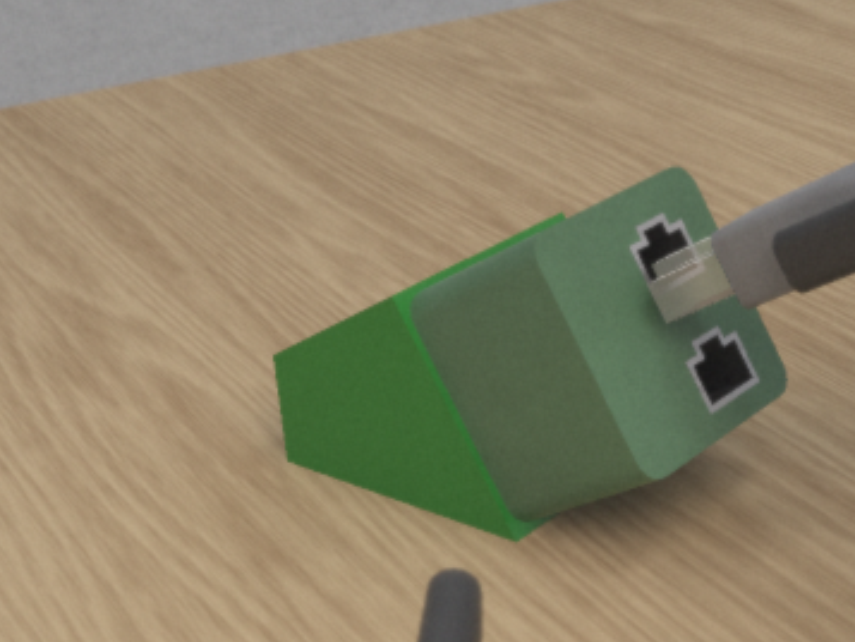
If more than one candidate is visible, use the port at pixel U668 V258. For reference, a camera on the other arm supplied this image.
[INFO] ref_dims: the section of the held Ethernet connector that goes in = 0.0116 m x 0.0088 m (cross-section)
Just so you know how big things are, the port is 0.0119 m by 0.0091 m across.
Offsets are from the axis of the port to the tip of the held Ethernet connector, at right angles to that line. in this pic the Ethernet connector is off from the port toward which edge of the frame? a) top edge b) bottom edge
b
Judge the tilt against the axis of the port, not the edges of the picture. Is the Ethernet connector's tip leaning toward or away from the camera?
It's leaning toward the camera.
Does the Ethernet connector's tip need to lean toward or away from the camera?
It needs to lean away from the camera.
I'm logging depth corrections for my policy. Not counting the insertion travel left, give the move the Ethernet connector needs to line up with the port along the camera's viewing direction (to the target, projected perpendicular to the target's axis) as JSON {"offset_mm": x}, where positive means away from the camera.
{"offset_mm": 5}
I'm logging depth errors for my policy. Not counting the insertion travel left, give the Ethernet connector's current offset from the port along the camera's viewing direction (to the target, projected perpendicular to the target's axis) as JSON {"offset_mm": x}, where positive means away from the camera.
{"offset_mm": -5}
